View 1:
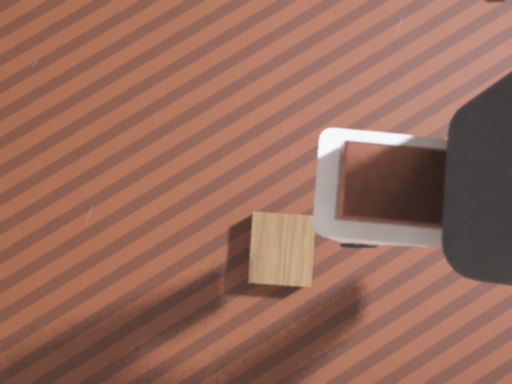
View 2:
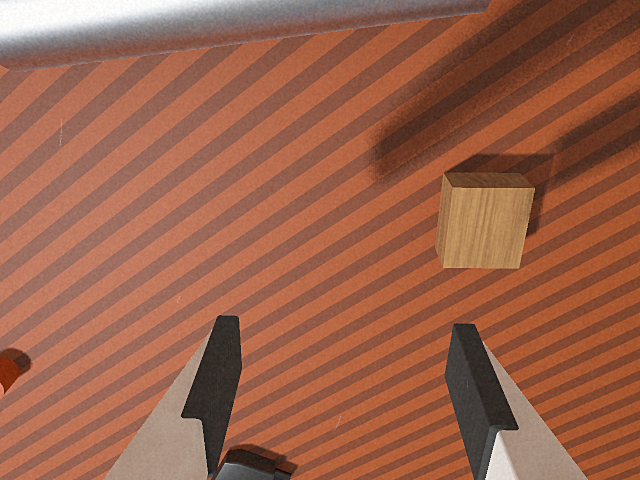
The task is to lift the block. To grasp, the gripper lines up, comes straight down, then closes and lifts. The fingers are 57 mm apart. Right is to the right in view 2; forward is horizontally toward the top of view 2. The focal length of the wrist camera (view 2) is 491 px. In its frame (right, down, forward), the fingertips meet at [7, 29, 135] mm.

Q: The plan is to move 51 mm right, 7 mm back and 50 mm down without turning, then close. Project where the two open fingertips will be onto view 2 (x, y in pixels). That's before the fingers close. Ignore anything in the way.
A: [402, 275] and [557, 280]

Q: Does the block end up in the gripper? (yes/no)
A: no

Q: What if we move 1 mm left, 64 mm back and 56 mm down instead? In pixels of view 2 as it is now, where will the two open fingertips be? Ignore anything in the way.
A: [271, 380] and [402, 385]

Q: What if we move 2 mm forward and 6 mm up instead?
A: [236, 350] and [453, 358]

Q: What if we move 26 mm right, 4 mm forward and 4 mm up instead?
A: [336, 342] and [553, 350]

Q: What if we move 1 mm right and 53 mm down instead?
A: [269, 252] and [422, 257]

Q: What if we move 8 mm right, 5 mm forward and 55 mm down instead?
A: [287, 239] and [441, 244]

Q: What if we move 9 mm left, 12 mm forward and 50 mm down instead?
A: [238, 226] and [399, 231]

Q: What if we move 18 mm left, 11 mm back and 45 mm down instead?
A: [214, 288] and [368, 293]

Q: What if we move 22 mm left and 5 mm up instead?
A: [156, 353] and [369, 361]
